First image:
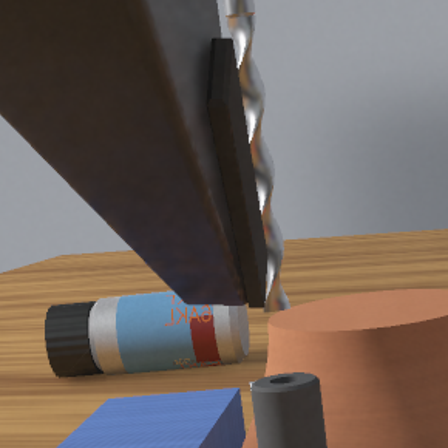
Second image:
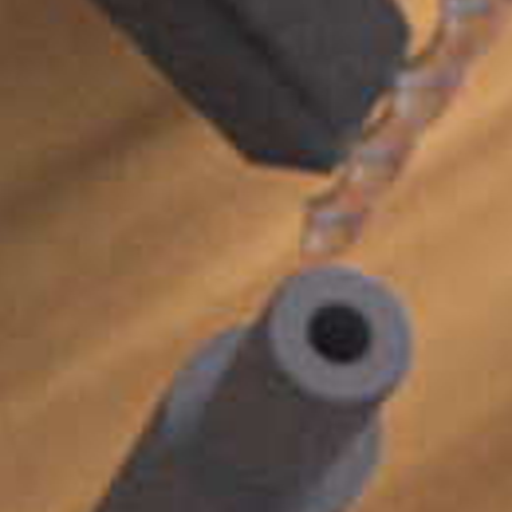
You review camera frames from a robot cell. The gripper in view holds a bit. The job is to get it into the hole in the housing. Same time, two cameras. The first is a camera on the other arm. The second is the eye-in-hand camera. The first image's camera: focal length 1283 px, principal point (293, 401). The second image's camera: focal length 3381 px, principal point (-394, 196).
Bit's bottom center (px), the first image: (277, 310)
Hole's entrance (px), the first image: (284, 380)
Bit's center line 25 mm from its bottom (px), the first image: (247, 69)
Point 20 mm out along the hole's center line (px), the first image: (262, 198)
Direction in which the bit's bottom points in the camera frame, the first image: [0.12, 0.97, 0.23]
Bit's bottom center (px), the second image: (314, 240)
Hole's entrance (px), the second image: (339, 333)
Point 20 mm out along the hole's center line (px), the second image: (447, 185)
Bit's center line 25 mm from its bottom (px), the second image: (462, 23)
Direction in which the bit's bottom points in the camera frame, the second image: [-0.05, 0.37, 0.93]
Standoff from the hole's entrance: 8.4 mm
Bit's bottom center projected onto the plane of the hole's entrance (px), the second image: (275, 300)
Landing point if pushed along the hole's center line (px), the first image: (286, 387)
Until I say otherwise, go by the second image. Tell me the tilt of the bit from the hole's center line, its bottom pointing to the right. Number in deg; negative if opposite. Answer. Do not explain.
0
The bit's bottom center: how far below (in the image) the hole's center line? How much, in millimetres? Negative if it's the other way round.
-1.7
